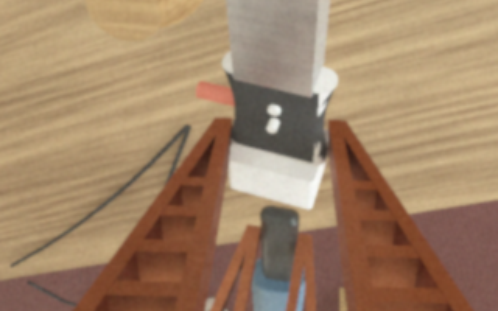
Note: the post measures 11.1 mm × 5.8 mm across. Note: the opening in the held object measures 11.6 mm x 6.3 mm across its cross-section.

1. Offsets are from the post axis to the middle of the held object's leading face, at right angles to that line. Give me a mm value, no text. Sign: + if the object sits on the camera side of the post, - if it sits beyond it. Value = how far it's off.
2.3
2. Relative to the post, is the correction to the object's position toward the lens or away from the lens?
Away from the lens
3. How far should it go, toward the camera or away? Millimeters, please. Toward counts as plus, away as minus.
-2.3 mm
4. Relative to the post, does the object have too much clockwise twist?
Yes.
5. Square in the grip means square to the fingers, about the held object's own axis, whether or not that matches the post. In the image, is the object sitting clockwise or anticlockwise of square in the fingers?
clockwise
